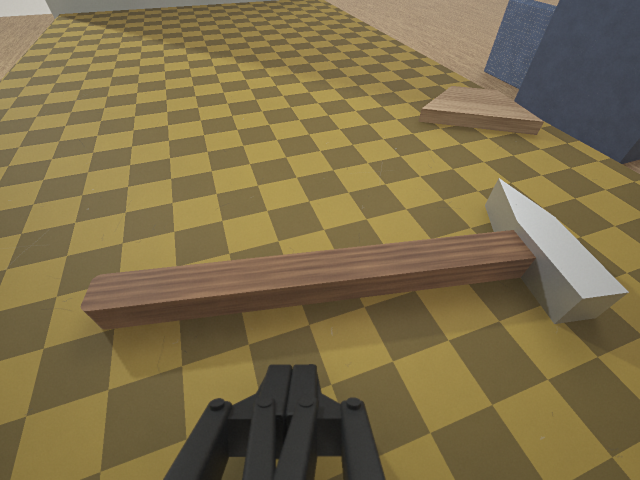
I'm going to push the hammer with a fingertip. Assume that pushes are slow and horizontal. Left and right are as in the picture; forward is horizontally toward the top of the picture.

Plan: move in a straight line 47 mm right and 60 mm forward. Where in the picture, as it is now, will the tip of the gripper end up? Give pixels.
(385, 267)

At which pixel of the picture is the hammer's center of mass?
(512, 255)

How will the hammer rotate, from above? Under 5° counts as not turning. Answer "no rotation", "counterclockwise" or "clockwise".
clockwise

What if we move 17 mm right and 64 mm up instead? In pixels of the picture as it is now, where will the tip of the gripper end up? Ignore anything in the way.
(345, 294)
